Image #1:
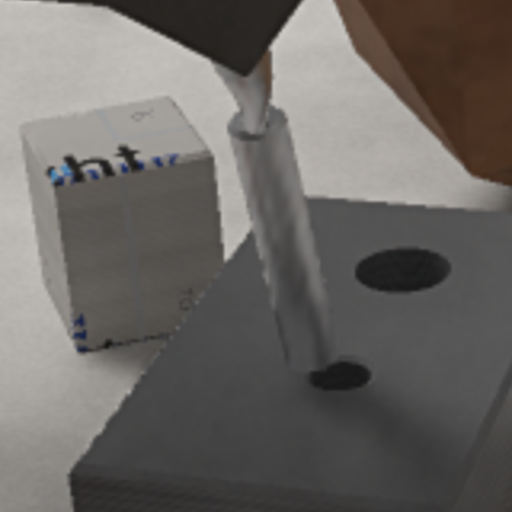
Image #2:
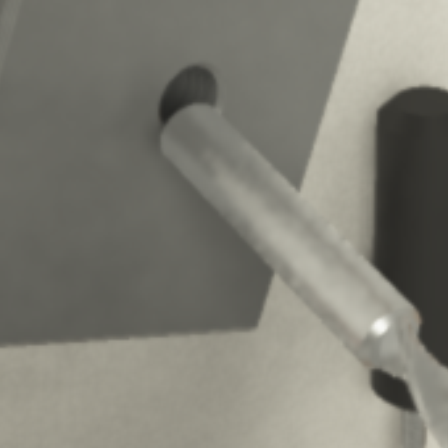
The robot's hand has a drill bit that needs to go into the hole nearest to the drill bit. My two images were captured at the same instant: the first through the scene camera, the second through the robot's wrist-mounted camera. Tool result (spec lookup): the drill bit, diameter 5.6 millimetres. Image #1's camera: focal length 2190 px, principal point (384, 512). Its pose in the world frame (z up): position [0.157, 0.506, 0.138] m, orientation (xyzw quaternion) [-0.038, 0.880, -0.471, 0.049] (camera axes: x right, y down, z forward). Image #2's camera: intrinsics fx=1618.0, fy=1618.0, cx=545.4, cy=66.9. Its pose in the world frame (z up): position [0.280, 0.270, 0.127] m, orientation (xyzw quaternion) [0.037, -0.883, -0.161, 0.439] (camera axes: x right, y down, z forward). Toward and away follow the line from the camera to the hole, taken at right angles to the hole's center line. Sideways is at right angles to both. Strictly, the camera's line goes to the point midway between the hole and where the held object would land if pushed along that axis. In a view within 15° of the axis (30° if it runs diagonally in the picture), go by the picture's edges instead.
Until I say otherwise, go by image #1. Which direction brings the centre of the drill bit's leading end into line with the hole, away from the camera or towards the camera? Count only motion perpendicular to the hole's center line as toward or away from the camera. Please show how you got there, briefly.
Image #1: leading end at (313, 357), hole at (340, 372)
Image #2: leading end at (186, 128), hole at (192, 102)
Let g be the gap along the axis, d the offset away from image #1's camera, and s the offset to the right in image #1
s ≈ -2.6 mm
In image #1 it looks 1.7 mm out along the axis: 0.87 g + 0.5 d = 1.7
In image #2 it looks 0.5 mm out along the axis: 0.71 g - 0.41 d + 0.57 s = 0.5
Solving: g = 2.4 mm, d = -0.7 mm
Answer: Away

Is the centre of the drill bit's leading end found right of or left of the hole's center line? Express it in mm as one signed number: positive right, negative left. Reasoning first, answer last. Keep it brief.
Leading end at (313, 357), hole at (340, 372)
Gap along the axis ≈ 2.4 mm
Pushed straight in, it lands at (315, 378)
Its miss has a component of 25.8 px left
Scale that way ≈ 9.81 px/mm
Offset = 25.8 / 9.81 = 2.6 mm
Answer: -2.6

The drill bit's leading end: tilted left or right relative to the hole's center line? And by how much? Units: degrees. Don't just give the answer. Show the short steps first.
Leading end at (313, 357)
30 mm back along its center line: (254, 113)
If it were straight, that would be at (291, 78)
The difference has a component of 38.9 px left
At about 10.8 px/mm, that's 38.9 / 10.8 = 3.6 mm
Its rear end leans asin(3.6 / 30) = 7° that way, so its leading end points right
Answer: Right, 7 degrees

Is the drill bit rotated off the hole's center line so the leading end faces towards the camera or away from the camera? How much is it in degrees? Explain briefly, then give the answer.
If it were straight, the drill bit would be seen about 61° from end-on
It's seen about 50° from end-on
Its rear end leans 61 - 50 = 11° towards the camera, so its leading end points away from the camera
Answer: Away, 11 degrees
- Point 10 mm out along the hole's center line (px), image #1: (334, 285)
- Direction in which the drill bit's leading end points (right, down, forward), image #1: [0.16, 0.69, 0.70]
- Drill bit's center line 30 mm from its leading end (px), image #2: (397, 346)
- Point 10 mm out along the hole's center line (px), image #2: (270, 142)
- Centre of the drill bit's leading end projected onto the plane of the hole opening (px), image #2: (168, 118)

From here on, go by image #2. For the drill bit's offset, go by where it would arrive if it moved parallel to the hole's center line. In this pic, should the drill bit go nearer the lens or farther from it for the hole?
Farther

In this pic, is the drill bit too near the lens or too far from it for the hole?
Too near
